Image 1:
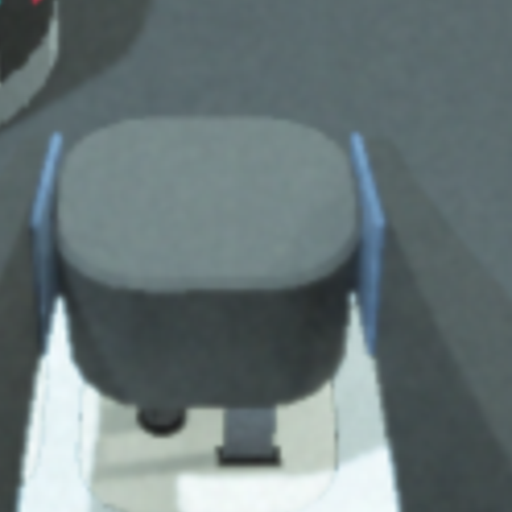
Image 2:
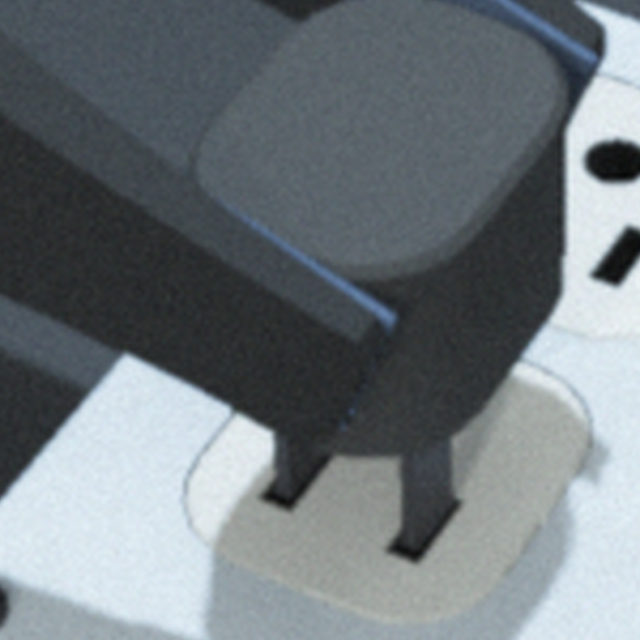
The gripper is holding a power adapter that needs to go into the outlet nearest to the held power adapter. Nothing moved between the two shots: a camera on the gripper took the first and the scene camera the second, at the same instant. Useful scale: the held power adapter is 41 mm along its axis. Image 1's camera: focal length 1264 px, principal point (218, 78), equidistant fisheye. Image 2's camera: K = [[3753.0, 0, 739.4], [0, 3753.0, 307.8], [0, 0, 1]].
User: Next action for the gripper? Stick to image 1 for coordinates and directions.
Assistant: It's lined up and straight, so slide it straight in.
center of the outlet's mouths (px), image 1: (207, 416)
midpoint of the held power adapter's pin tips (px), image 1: (207, 412)
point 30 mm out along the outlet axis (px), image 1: (207, 263)
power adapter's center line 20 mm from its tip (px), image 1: (207, 316)
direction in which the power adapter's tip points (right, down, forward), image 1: [0.00, 0.76, 0.65]
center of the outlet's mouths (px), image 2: (390, 461)
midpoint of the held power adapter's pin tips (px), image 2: (394, 461)
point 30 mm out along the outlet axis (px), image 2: (380, 220)
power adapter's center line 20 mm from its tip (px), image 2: (387, 304)
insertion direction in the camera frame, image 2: [-0.04, 0.69, 0.72]
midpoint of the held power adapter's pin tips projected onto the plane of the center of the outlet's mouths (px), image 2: (394, 463)
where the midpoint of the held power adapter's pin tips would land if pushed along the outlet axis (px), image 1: (207, 413)
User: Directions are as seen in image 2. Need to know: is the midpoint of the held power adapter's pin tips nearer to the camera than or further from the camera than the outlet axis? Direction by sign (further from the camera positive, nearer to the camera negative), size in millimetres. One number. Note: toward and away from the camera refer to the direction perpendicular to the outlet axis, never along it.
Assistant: -0.2
